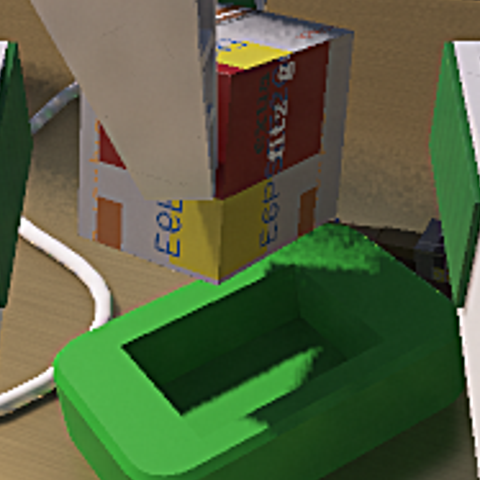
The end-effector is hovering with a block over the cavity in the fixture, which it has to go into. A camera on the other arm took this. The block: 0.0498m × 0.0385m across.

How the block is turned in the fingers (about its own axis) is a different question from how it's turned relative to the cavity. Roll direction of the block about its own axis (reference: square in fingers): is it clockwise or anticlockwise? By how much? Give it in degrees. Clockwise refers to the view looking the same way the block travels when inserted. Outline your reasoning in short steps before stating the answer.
Across its lower end, its midline runs from (146, 204) to (281, 249)
Square in the fingers, that would run from (131, 216) to (293, 235)
So it's rolled about 25° clockwise
=> Clockwise, 25°
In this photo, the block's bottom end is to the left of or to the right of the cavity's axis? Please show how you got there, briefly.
Lower end at (211, 225), cavity at (250, 343)
Gap along the axis ≈ 27.7 mm
Pushed straight in, it lands at (226, 318)
Its miss has a component of 20.1 px to the left
Scale that way ≈ 4.15 px/mm
Offset = 20.1 / 4.15 = 4.8 mm
=> Left
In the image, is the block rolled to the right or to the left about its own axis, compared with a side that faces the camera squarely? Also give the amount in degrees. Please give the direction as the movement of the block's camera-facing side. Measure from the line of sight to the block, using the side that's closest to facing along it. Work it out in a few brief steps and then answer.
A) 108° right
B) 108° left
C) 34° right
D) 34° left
Across its lower end, its midline runs from (146, 204) to (281, 249)
Square to the camera, that would run from (128, 220) to (293, 230)
So it's rolled about 34° to the left
=> D
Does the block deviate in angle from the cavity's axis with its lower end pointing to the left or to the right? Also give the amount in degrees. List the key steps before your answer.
Lower end at (211, 225)
30 mm back along its center line: (218, 103)
If it were straight, that would be at (193, 115)
The difference has a component of 27.0 px to the right
At about 4.49 px/mm, that's 27.0 / 4.49 = 6.0 mm
Its rear end leans asin(6.0 / 30) = 12° that way, so its lower end points to the left
=> Left, 12°
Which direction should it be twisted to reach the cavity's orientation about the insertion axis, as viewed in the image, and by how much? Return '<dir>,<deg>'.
clockwise,25
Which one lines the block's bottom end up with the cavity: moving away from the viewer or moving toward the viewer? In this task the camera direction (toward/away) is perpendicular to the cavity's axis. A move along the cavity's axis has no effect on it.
Toward
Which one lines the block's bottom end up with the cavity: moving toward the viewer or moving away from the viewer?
Toward
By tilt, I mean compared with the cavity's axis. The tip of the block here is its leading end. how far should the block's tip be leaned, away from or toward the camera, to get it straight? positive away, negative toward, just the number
+11°
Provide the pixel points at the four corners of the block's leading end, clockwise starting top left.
(77, 235), (206, 176), (336, 216), (217, 286)
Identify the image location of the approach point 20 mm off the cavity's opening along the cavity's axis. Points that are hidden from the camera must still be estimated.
(240, 276)
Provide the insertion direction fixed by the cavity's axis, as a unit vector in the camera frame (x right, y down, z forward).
[0.12, 0.85, 0.51]
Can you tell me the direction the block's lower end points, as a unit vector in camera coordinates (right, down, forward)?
[-0.06, 0.94, 0.33]
